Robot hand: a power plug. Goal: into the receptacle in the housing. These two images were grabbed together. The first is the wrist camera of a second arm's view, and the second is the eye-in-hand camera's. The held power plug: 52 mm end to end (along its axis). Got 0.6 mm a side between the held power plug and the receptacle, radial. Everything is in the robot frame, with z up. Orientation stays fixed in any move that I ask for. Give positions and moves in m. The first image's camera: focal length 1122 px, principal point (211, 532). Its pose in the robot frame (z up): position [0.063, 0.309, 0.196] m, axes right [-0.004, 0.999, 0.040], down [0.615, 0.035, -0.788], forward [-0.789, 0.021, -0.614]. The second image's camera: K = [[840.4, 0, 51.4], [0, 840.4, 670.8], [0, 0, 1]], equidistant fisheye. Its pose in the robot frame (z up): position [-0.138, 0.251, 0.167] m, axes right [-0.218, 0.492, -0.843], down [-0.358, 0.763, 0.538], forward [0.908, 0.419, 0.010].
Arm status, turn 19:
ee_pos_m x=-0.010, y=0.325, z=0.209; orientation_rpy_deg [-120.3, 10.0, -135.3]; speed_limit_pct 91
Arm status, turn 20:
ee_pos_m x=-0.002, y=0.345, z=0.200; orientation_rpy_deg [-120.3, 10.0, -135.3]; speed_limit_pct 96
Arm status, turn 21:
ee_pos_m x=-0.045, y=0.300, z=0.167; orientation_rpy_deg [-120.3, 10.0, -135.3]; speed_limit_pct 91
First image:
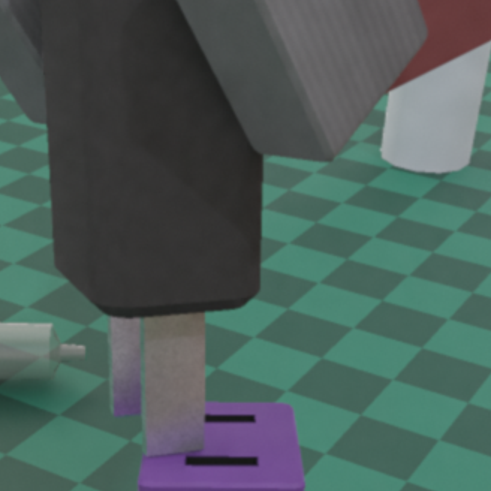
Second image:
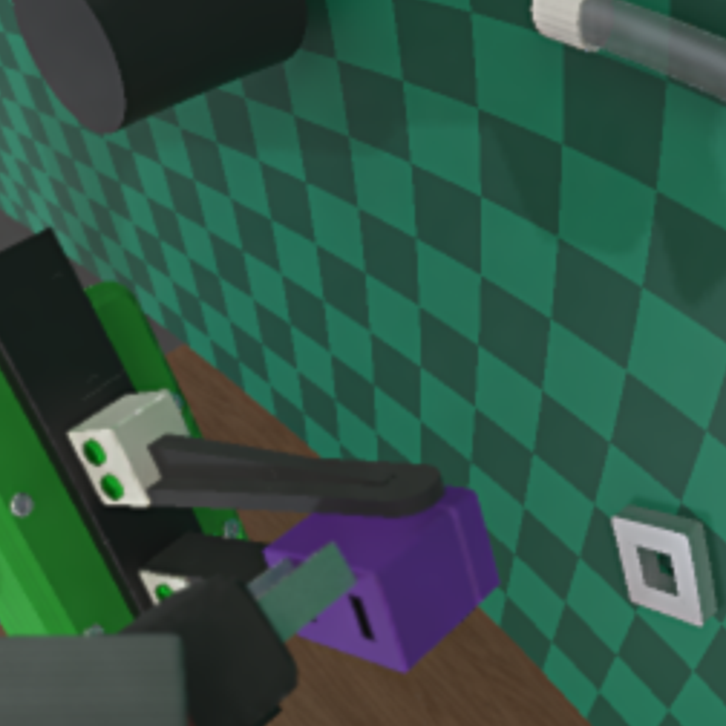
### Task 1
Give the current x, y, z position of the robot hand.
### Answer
x=-0.045, y=0.300, z=0.167

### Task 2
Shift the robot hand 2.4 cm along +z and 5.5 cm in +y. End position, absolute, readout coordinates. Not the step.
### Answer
x=-0.045, y=0.355, z=0.191

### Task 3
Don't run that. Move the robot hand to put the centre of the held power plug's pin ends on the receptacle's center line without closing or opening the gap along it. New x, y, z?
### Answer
x=-0.044, y=0.307, z=0.168

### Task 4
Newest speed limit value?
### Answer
91%
